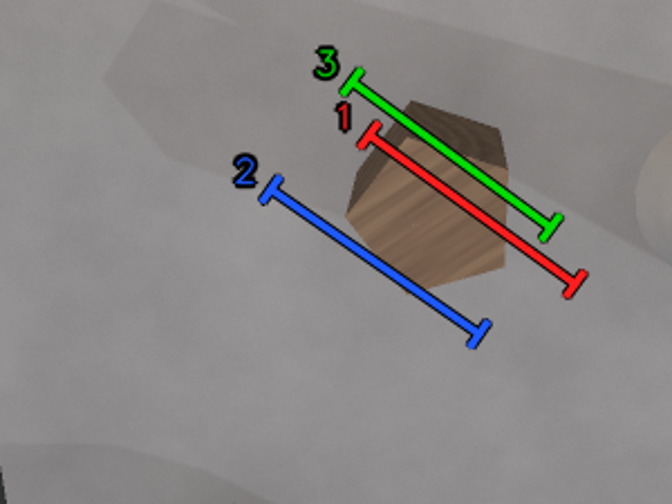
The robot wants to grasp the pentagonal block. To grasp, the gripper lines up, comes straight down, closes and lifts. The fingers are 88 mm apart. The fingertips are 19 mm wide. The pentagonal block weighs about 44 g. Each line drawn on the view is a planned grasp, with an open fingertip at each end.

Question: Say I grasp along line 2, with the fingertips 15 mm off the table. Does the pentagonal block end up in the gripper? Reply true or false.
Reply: false
